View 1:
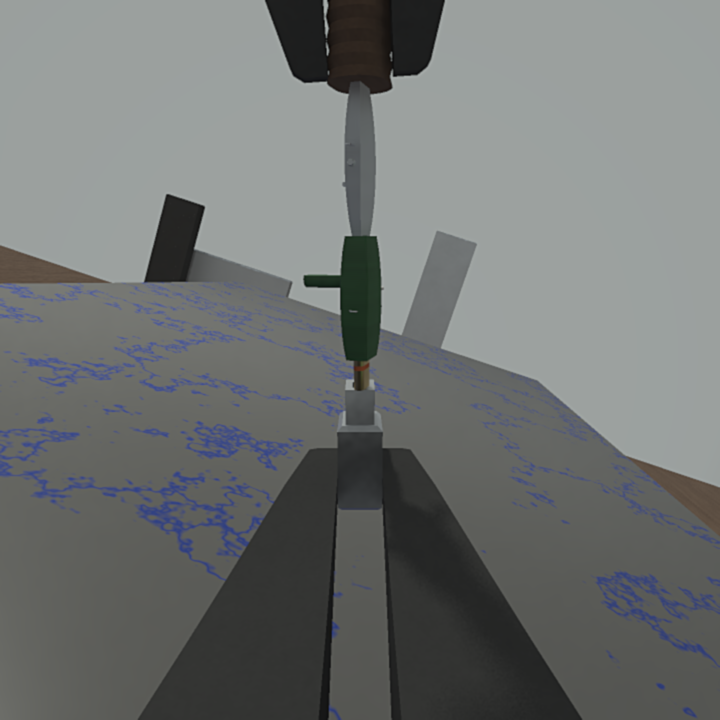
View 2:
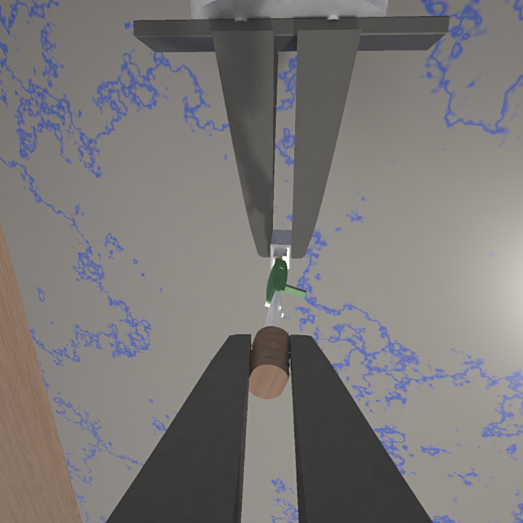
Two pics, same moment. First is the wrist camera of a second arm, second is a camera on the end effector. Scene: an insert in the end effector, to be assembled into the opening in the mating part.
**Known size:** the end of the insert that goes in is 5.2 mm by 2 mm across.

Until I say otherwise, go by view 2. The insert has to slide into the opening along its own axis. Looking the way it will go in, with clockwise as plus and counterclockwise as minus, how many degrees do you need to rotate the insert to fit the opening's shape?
-19°
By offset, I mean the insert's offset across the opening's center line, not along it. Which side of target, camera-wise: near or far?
Near.
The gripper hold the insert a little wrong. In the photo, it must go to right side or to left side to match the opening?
Right side
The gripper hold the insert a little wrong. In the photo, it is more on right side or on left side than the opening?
Left side
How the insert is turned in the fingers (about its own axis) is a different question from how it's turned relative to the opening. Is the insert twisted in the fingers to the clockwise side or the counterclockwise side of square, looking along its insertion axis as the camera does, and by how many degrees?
the clockwise side, 18 degrees
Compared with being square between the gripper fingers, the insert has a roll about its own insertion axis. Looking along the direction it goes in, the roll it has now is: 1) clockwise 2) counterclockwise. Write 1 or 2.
1
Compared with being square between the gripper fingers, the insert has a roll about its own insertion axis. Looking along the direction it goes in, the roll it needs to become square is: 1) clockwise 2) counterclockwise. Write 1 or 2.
2
